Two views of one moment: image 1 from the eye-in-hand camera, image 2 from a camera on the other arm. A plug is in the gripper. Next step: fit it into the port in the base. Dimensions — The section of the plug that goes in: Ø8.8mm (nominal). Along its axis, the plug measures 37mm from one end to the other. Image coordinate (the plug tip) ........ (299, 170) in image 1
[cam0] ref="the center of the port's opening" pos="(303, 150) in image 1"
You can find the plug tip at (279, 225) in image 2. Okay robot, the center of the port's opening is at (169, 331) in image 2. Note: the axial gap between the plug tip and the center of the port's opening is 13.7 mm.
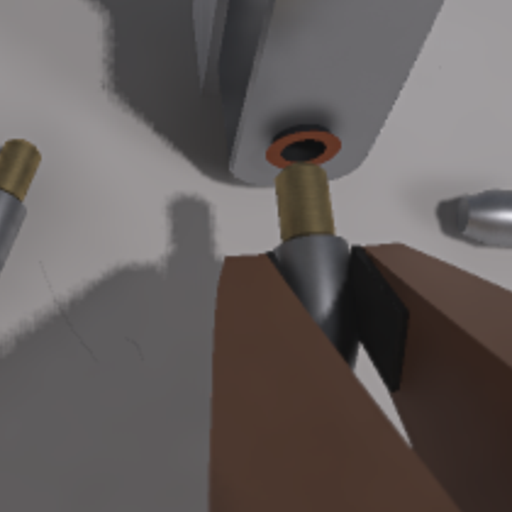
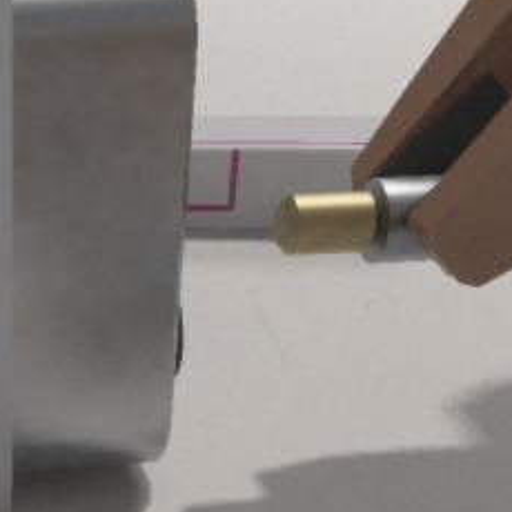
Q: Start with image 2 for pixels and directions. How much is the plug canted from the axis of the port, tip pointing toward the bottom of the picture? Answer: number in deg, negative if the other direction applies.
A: -2
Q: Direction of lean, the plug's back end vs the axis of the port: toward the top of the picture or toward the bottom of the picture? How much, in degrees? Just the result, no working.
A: 2 deg down
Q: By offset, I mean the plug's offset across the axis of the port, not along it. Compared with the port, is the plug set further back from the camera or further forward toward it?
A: Further forward
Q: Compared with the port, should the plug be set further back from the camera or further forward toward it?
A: Further back
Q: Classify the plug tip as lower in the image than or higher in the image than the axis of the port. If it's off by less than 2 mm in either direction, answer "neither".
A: Higher
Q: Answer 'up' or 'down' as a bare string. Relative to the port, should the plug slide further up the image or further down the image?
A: down
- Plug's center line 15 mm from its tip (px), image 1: (310, 255)
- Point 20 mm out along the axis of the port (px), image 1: (318, 245)
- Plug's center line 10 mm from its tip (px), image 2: (345, 222)
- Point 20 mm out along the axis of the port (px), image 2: (293, 320)
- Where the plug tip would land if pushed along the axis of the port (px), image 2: (189, 232)
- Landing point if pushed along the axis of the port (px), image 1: (288, 100)
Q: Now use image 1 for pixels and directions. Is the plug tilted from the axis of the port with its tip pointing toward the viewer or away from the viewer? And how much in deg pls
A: 1 deg toward
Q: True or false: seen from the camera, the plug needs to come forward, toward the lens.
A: False
